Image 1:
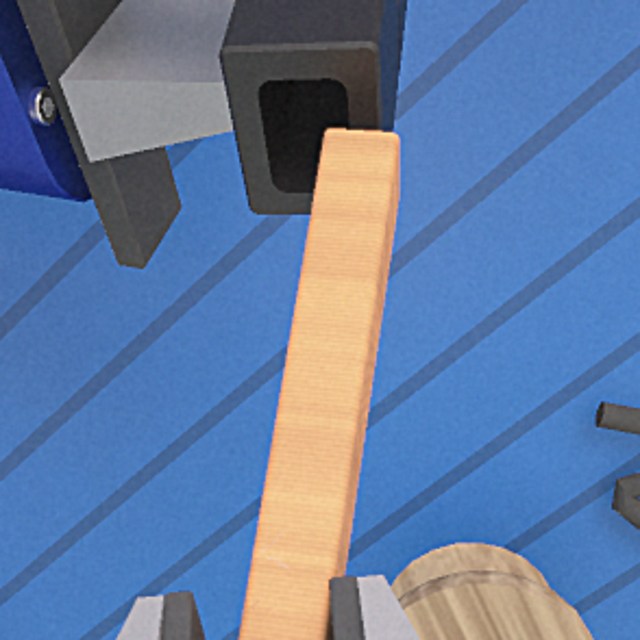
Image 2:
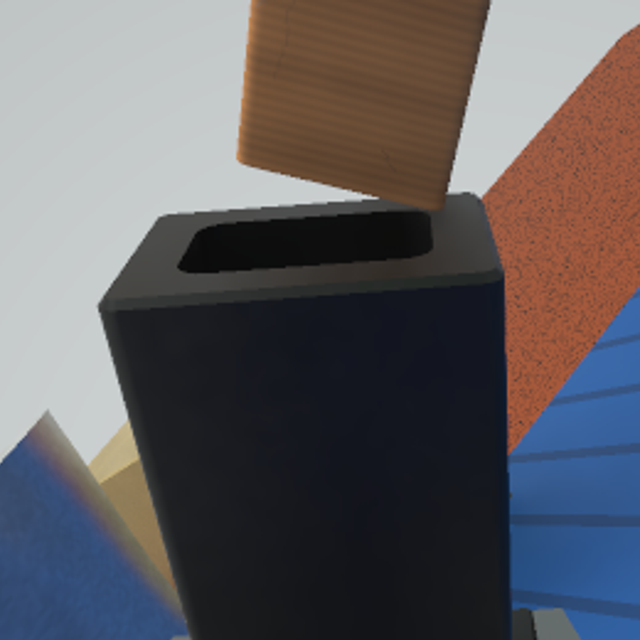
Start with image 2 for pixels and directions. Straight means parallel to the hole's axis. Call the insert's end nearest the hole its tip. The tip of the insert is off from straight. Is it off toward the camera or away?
away

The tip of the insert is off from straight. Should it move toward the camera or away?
toward

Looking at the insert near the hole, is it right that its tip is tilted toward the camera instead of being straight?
No

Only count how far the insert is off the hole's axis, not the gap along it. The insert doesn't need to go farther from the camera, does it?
No, it doesn't.

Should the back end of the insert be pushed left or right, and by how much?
Left, 16°

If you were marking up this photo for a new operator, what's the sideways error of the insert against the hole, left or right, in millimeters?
Right, 2 mm

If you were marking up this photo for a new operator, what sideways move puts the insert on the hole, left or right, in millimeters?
Left, 2 mm

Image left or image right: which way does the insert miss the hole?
Image right
